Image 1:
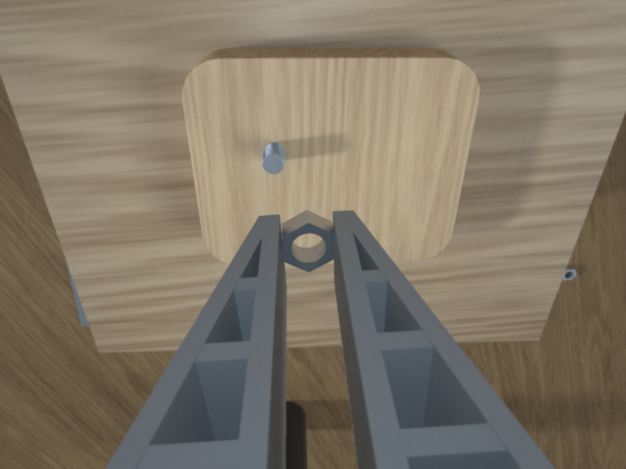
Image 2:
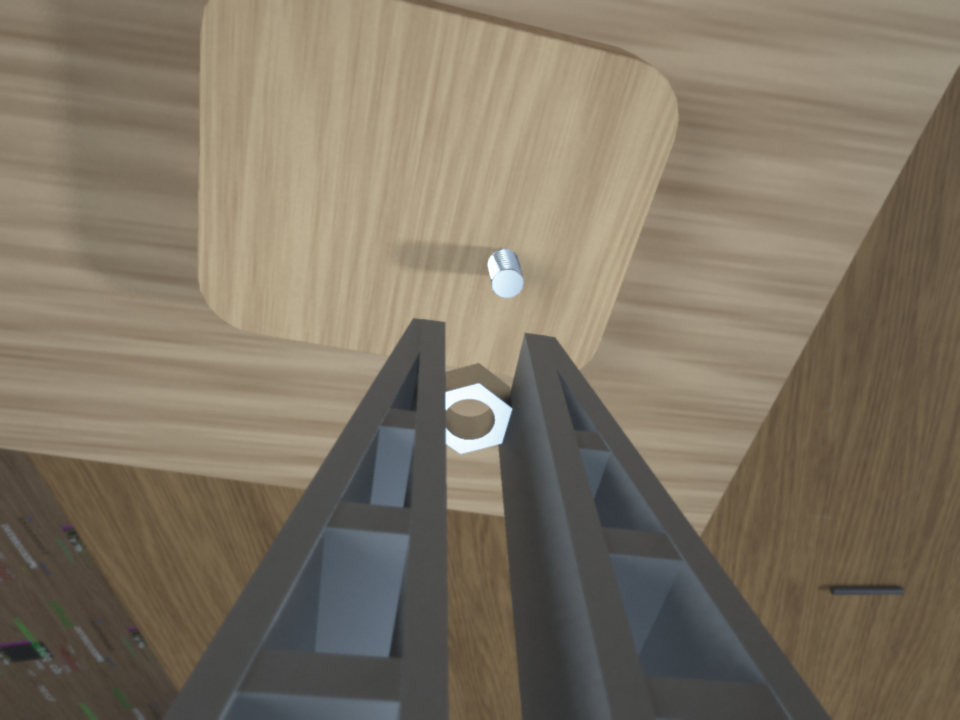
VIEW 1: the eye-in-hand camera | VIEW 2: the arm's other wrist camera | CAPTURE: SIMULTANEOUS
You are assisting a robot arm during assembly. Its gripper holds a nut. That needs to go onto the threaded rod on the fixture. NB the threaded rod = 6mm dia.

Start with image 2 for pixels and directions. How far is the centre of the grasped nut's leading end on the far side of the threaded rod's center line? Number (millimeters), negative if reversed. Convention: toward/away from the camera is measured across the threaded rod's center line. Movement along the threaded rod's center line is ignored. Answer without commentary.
-1.9

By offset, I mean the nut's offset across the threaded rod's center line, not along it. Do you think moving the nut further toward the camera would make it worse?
Yes

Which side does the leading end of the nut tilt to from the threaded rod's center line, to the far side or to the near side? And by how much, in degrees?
Far side, 1°

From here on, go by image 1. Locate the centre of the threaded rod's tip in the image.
[273, 164]

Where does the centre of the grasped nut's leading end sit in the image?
[306, 233]

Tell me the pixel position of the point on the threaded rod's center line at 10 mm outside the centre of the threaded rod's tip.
[271, 180]

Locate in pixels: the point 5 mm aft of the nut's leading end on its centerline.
[308, 248]

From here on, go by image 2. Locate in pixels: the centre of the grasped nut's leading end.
[469, 396]

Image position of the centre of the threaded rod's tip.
[507, 283]

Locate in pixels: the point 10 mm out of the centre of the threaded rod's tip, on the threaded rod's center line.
[512, 310]

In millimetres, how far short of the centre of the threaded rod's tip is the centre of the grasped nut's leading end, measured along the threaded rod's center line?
36.0 mm

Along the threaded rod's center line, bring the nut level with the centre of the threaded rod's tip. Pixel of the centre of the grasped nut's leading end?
[463, 279]

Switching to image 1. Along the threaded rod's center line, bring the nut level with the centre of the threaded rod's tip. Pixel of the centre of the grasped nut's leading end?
[302, 161]
